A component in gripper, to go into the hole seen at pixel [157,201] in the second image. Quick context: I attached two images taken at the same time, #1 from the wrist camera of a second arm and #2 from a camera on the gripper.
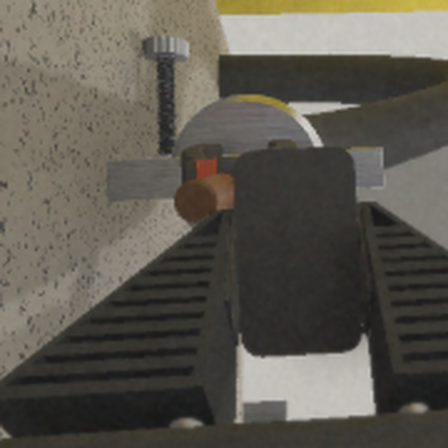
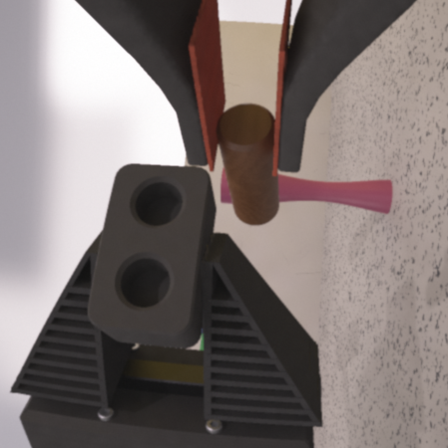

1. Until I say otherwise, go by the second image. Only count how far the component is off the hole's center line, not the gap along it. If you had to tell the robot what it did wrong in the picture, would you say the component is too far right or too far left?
I'd say it's too far right.
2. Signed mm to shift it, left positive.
24.3 mm
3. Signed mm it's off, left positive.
-24.3 mm
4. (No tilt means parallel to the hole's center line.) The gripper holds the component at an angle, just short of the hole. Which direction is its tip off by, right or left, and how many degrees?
Right, 2.7 degrees
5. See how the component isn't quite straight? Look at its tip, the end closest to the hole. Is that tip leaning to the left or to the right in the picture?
Right
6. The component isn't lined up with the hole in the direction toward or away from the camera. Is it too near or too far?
Too near
